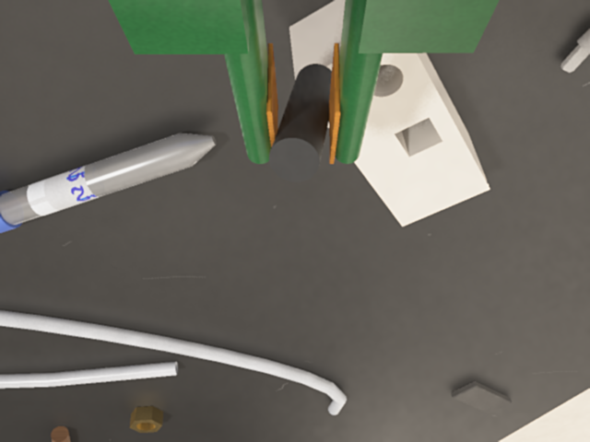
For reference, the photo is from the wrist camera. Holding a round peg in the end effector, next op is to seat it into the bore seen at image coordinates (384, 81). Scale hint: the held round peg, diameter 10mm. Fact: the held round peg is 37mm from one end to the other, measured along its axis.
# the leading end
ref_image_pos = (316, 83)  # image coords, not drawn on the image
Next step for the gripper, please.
Swing the round peg's rear end 9.0° to the right and 13.8° away from the viewer, pivoting on its leading end. Shift the round peg 17 mm to the right and 12 mm away from the viewer. Then push it straight in.
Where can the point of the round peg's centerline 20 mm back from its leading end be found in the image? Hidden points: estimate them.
(305, 121)
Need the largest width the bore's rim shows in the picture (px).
40 px
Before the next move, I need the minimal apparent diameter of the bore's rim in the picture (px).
31 px
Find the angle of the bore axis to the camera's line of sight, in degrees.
36.8°
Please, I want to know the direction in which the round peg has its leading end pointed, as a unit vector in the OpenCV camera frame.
[0.15, -0.59, 0.80]
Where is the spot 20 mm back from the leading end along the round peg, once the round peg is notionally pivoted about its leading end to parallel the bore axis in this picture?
(324, 136)
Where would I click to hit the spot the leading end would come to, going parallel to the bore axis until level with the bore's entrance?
(312, 57)
